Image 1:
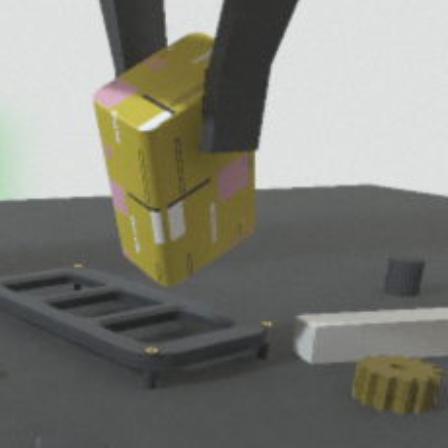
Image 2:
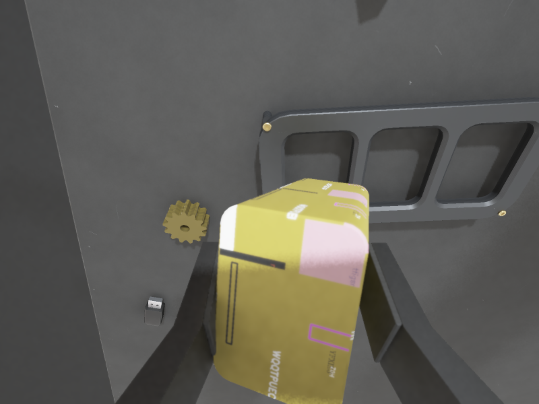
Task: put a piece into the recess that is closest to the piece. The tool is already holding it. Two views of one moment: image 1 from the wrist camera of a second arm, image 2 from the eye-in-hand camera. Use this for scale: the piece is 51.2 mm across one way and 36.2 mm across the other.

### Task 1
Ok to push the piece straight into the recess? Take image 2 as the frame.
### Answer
Not yet. Swing the piece's rear end 11° right and 32° away from the camera, pivoting on its tip. Roll it 4° counterclockwise, as seen from its rear end. Move the piece 2.6 mm right and 7.9 mm towards the camera. Then push it straight in.
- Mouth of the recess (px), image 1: (167, 323)
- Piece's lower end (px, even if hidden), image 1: (187, 240)
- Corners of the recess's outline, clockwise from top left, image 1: (95, 322), (182, 305), (239, 323), (149, 344)
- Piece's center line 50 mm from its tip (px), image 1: (178, 145)
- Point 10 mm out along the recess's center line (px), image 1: (168, 302)
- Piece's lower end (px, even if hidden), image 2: (325, 231)
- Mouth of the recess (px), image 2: (317, 176)
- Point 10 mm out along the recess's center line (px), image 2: (320, 186)
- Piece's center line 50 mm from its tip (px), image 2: (304, 269)
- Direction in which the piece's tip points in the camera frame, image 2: [0.33, -0.16, 0.93]
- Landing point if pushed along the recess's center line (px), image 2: (315, 188)
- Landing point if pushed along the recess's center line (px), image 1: (181, 320)
